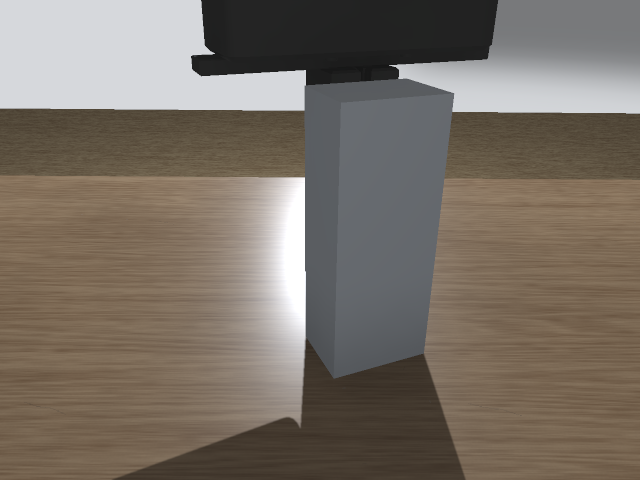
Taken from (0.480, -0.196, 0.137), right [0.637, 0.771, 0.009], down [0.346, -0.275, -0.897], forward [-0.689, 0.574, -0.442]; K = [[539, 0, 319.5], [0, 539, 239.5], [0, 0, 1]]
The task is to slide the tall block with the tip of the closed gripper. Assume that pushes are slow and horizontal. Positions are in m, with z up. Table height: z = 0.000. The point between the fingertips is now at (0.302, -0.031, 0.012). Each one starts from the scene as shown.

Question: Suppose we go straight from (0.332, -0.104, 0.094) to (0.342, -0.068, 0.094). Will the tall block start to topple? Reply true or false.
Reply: true

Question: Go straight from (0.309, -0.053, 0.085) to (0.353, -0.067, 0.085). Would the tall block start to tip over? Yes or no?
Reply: Yes
